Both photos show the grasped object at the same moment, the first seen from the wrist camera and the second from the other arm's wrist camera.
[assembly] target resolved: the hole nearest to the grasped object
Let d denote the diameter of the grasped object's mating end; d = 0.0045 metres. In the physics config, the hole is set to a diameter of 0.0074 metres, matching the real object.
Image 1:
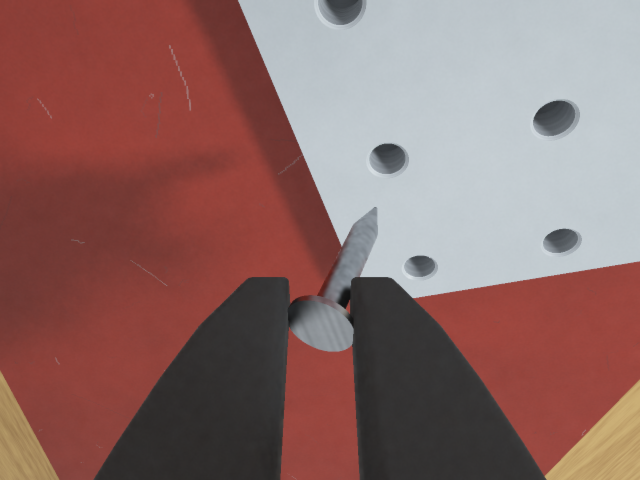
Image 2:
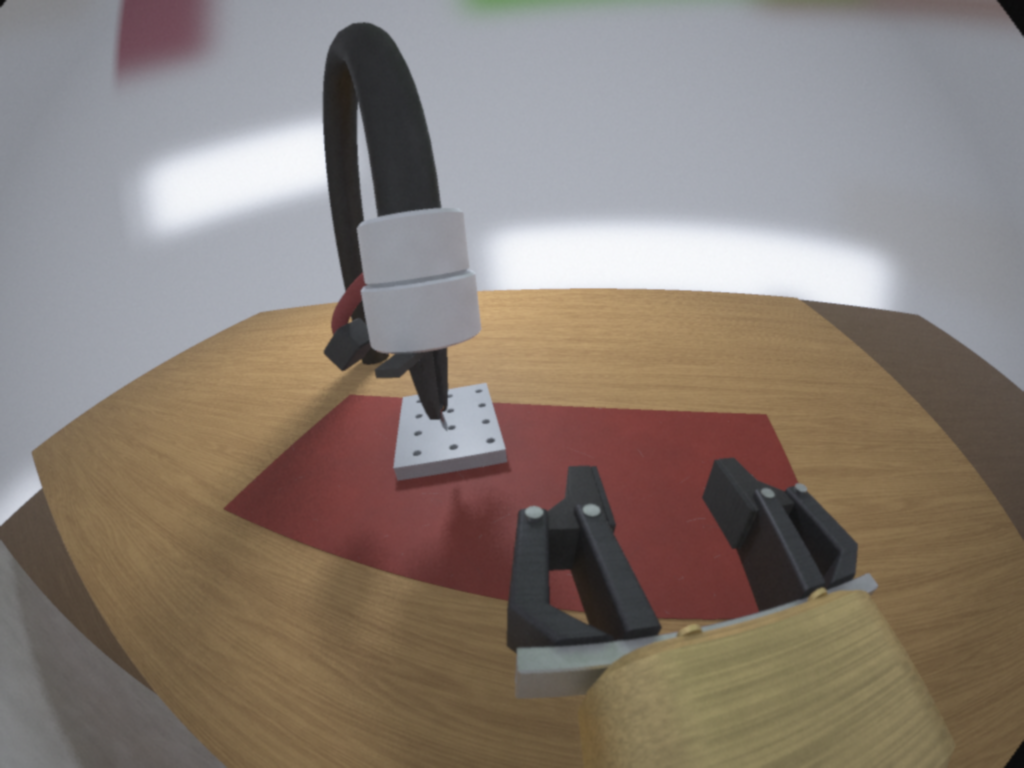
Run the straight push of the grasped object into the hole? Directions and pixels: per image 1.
No. Swing the grasped object's tail end 16° right and 3° farther from the camera, pivoting on its tip. Shift the grasped object 2 mm right and 2 mm farther from the camera. Then guide it straight in.
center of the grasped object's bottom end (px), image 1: (375, 208)
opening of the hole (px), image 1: (387, 160)
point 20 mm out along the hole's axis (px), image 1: (389, 224)
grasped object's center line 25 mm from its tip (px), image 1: (327, 310)
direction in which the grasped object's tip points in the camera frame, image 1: [0.35, -0.61, 0.71]
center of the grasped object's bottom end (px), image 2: (447, 431)
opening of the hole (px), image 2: (453, 447)
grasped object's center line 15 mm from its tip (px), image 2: (442, 418)
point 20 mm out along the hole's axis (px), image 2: (449, 427)
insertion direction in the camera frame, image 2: [0.11, 0.89, 0.45]
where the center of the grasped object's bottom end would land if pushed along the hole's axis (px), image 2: (451, 448)
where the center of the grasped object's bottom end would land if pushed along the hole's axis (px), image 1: (375, 153)
